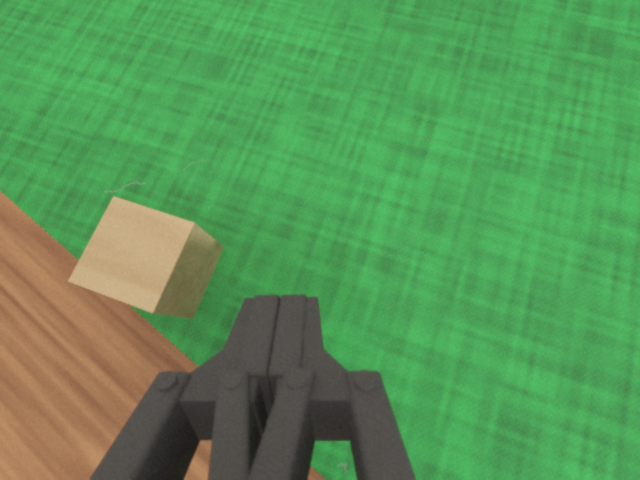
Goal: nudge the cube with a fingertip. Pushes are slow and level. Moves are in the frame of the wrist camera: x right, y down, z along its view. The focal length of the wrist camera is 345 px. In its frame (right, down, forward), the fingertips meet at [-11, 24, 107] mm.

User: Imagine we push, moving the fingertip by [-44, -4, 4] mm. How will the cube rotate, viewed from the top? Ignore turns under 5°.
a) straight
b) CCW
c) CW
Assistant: c
